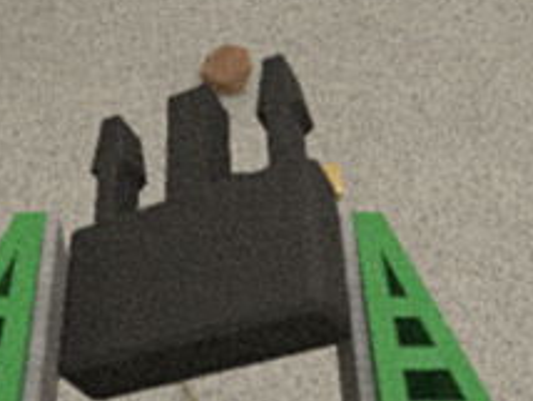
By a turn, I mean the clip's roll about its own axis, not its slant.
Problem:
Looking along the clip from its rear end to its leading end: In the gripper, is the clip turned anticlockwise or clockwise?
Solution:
anticlockwise
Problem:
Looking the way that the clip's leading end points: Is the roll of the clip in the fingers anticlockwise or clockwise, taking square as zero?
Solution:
anticlockwise
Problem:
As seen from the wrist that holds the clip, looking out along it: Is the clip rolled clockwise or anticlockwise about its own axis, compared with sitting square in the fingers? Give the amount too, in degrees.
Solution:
26.8° anticlockwise
